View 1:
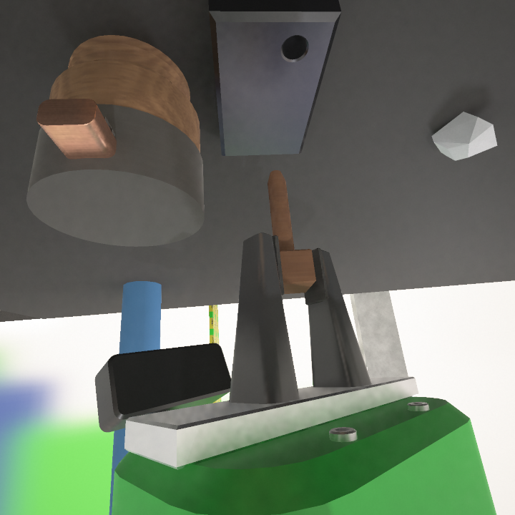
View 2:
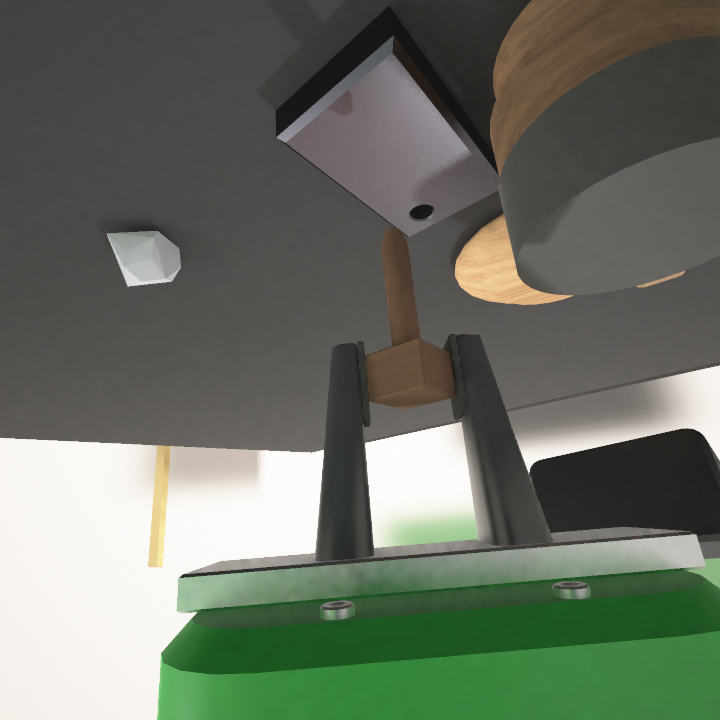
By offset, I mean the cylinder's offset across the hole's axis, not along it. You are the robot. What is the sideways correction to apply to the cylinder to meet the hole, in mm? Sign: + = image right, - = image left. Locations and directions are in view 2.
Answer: +8.7 mm

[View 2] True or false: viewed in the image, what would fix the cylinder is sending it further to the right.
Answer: True

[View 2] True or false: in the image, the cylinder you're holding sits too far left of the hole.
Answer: True

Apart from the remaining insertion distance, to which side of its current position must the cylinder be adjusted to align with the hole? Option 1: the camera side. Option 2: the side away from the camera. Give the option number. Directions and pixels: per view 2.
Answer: 2

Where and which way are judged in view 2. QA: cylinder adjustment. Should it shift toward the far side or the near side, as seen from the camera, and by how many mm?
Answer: Far side, 26.8 mm
